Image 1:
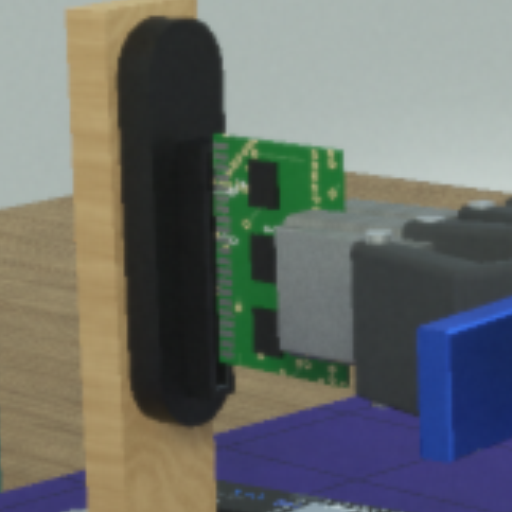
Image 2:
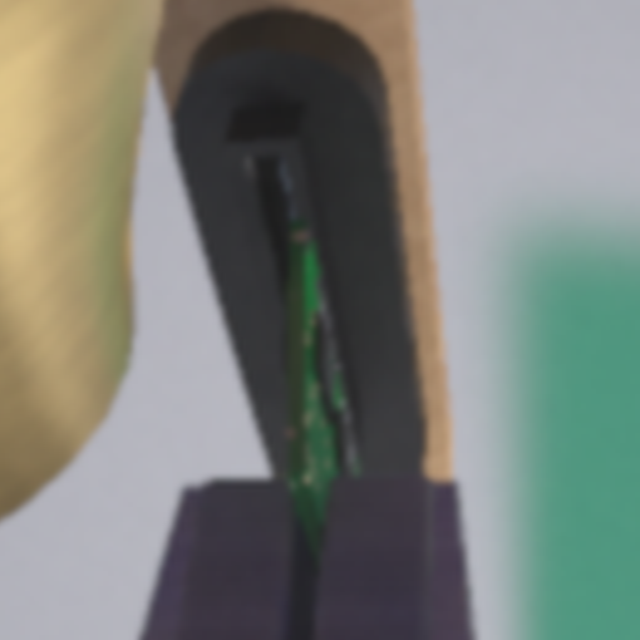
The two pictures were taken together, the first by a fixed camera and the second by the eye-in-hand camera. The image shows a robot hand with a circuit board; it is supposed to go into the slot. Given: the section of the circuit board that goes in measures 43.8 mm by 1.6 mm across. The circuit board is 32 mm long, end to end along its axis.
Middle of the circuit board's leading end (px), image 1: x=218, y=248
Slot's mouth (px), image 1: x=218, y=270
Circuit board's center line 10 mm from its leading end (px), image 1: x=257, y=254
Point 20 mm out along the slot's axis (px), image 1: x=302, y=281
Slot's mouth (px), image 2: x=299, y=318
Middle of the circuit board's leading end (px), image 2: x=329, y=365
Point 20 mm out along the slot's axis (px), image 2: x=280, y=462
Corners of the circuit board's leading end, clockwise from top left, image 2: x=291, y=220, x=307, y=218, x=360, y=478, x=347, y=479
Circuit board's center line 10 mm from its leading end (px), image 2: x=331, y=434
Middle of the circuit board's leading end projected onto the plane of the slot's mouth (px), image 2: x=331, y=347
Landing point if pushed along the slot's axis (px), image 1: x=207, y=246

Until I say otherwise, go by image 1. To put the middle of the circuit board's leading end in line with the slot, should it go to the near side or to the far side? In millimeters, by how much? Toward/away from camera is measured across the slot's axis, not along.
Far side, 4.0 mm

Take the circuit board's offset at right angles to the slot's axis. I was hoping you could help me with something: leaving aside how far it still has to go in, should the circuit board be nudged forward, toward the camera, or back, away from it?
back

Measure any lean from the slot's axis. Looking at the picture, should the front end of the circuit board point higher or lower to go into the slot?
lower

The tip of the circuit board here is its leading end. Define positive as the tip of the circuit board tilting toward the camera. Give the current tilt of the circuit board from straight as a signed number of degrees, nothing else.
-5.5

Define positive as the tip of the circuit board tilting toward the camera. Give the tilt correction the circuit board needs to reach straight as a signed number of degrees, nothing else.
5.5

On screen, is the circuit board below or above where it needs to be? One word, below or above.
above

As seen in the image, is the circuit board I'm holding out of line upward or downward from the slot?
upward
